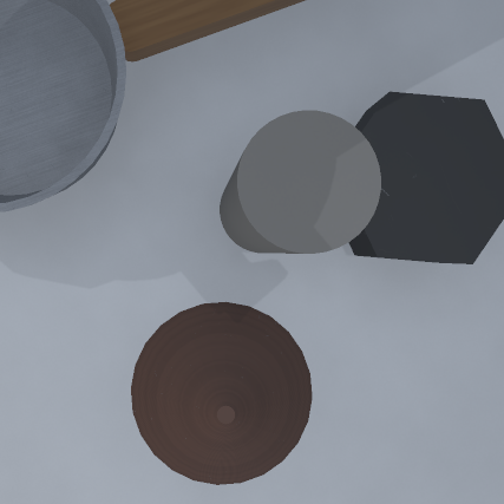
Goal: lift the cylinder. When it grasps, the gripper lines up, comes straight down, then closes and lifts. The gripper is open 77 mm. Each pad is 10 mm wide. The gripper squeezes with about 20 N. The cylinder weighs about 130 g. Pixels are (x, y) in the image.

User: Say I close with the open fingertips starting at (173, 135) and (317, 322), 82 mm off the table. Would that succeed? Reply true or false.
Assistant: false
